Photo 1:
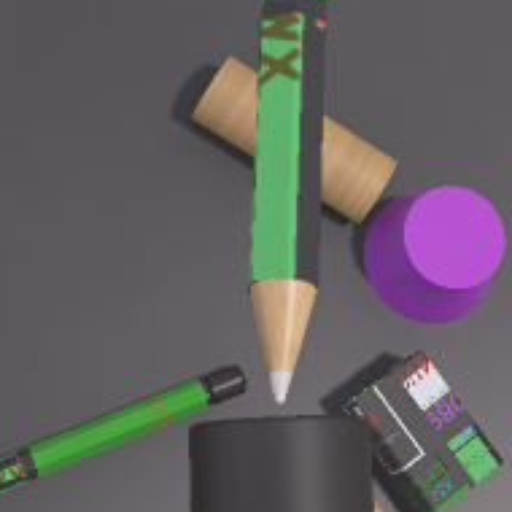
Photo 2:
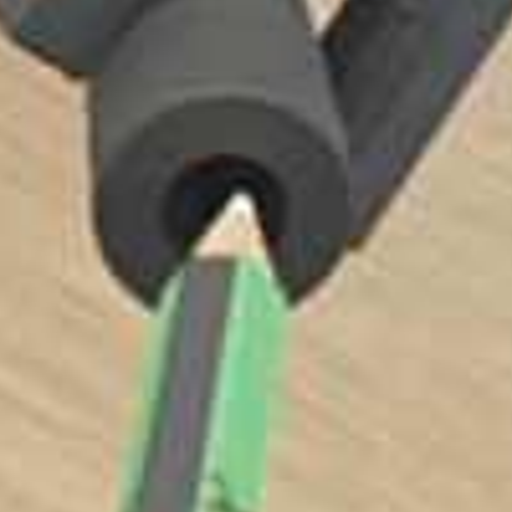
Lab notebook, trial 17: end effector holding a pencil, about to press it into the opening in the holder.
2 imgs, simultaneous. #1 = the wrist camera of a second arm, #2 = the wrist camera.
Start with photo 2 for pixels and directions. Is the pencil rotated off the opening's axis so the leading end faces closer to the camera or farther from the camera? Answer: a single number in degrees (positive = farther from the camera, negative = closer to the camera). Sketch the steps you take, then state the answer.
If it were straight, the pencil would be seen about 26° from end-on
It's seen about 32° from end-on
Its rear end leans 32 - 26 = 6° farther from the camera, so its leading end points closer to the camera
So: -6

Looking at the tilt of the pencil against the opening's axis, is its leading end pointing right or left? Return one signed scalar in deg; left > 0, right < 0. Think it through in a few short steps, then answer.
Leading end at (241, 201)
20 mm back along its center line: (210, 382)
If it were straight, that would be at (266, 350)
The difference has a component of 61.2 px left
At about 17.37 px/mm, that's 61.2 / 17.37 = 3.5 mm
Its rear end leans asin(3.5 / 20) = 10° that way, so its leading end points right
So: -10

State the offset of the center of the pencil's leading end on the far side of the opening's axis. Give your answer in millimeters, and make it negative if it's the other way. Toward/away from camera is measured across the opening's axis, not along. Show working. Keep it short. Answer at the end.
Photo 2: leading end at (241, 201), opening at (224, 213)
Photo 1: leading end at (279, 403), opening at (279, 421)
Let g be the gap along the axis, d the offset away from photo 2's camera, and s the offset to the right in photo 2
s ≈ 1.2 mm
In photo 2 it looks -0.6 mm out along the axis: 0.44 g + 0.9 d - 0.01 s = -0.6
In photo 1 it looks 1.7 mm out along the axis: 1.0 g - 0.05 d + 0.04 s = 1.7
Solving: g = 1.6 mm, d = -1.4 mm
So: -1.4
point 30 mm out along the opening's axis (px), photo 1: (267, 120)
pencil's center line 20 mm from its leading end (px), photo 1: (286, 208)
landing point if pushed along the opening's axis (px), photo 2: (239, 190)
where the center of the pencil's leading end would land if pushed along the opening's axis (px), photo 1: (279, 420)

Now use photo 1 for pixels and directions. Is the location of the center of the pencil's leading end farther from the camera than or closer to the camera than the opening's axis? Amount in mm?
1.9 mm closer

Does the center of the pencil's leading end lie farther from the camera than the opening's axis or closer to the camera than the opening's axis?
closer
